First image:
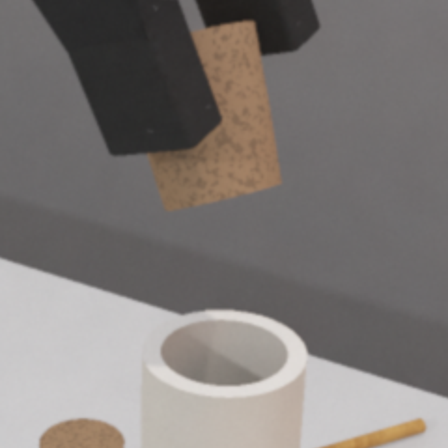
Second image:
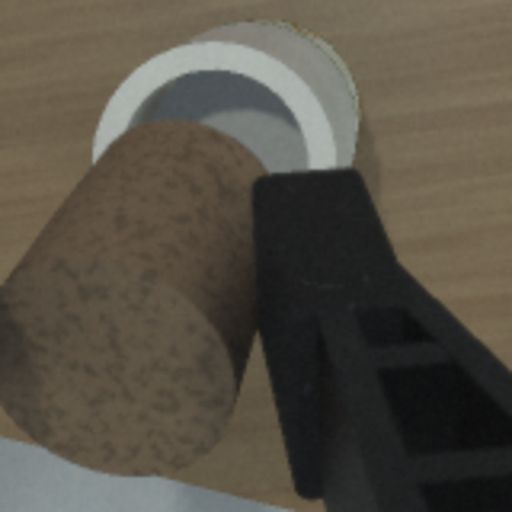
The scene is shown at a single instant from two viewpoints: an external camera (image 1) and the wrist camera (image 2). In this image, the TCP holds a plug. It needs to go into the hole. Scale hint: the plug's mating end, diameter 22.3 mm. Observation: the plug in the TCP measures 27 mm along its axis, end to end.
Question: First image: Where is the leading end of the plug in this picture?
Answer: (223, 196)

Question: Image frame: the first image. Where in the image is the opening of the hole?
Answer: (224, 351)

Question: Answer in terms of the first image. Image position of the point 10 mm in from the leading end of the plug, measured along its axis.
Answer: (209, 139)

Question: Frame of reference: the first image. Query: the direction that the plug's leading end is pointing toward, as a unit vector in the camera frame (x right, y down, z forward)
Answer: [0.23, 0.96, 0.13]

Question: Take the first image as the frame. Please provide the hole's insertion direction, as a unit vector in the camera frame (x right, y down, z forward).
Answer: [-0.04, 0.86, 0.50]

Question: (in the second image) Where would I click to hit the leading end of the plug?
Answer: (186, 206)

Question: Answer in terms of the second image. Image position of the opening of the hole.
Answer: (213, 164)

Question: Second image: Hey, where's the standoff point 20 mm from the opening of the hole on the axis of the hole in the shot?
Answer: (195, 182)

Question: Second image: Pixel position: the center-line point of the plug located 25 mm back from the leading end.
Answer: (112, 356)

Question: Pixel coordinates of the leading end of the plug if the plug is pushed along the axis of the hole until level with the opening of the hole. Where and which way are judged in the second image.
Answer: (214, 176)

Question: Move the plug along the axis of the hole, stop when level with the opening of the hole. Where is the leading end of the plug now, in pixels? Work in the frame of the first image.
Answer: (217, 349)

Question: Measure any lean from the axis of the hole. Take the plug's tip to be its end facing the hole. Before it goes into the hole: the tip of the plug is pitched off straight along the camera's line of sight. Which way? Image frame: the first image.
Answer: Toward the lens

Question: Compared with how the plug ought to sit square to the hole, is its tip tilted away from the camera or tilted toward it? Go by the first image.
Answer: Toward it

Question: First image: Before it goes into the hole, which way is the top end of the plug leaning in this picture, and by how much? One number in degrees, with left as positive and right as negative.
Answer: 16°

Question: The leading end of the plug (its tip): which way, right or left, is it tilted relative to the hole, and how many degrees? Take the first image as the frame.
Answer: Right, 16°

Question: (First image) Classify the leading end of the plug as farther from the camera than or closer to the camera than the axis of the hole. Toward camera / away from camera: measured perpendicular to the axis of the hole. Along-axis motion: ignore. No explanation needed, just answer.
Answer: Farther

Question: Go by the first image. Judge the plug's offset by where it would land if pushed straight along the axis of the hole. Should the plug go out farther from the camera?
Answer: No
